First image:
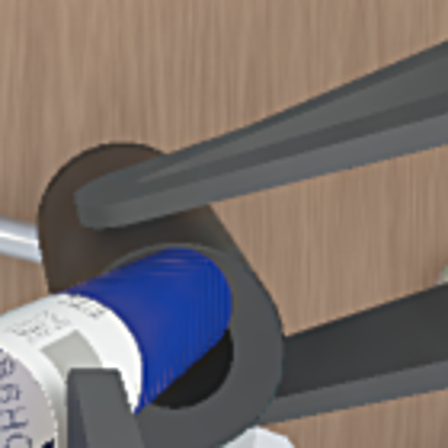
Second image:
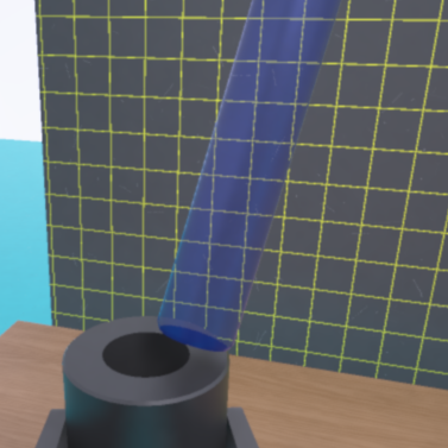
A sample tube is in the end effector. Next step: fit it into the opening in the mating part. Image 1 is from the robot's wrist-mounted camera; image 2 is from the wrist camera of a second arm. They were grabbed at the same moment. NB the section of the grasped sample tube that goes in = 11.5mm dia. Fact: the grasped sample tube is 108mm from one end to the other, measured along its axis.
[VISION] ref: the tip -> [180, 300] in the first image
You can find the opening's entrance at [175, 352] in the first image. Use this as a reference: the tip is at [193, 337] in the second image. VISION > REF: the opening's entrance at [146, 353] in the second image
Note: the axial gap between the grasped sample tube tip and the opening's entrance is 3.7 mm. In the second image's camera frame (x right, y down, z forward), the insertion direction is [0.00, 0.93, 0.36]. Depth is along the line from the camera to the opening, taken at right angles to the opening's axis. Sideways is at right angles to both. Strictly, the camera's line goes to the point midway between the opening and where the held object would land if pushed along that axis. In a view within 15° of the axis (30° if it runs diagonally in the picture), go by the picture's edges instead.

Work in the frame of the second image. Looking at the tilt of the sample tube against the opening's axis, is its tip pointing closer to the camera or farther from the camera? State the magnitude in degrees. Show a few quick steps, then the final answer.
If it were straight, the sample tube would be seen about 61° from end-on
It's seen about 77° from end-on
Its tail end leans 77 - 61 = 16° farther from the camera, so its tip points closer to the camera
=> 16 degrees closer
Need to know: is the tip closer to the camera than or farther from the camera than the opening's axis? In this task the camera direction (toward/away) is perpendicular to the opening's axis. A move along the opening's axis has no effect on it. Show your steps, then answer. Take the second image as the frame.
The second image: tip at [193, 337], opening at [146, 353]
The first image: tip at [180, 300], opening at [175, 352]
Let g be the gap along the axis, d the offset away from the second image's camera, and s the offset to the right in the second image
s ≈ 7.0 mm
In the second image it looks 2.1 mm out along the axis: 0.86 g + 0.51 d - 0.02 s = 2.1
In the first image it looks 2.7 mm across the axis (right is positive): -0.99 d + 0.15 s = 2.7
Solving: g = 3.6 mm, d = -1.7 mm
=> closer
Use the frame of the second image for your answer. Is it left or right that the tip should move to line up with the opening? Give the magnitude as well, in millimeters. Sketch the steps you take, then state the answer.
Tip at [193, 337], opening at [146, 353]
Gap along the axis ≈ 3.7 mm
Pushed straight in, it lands at [193, 360]
Its miss has a component of 46.9 px right
Scale that way ≈ 6.75 px/mm
Offset = 46.9 / 6.75 = 6.9 mm
=> 6.9 mm left
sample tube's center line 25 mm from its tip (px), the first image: [137, 327]
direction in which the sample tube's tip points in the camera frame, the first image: [0.29, 0.12, 0.95]
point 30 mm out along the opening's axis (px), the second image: [144, 153]
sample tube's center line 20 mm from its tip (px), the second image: [234, 204]
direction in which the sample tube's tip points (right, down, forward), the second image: [-0.28, 0.95, 0.10]
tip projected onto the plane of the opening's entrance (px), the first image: [175, 290]
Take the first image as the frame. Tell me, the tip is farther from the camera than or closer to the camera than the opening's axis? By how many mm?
6.6 mm closer
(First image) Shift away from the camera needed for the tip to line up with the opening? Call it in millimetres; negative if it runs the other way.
6.6
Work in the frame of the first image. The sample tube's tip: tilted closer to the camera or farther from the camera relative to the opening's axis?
farther
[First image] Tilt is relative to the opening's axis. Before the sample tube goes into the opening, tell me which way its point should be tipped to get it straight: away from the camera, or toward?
Toward
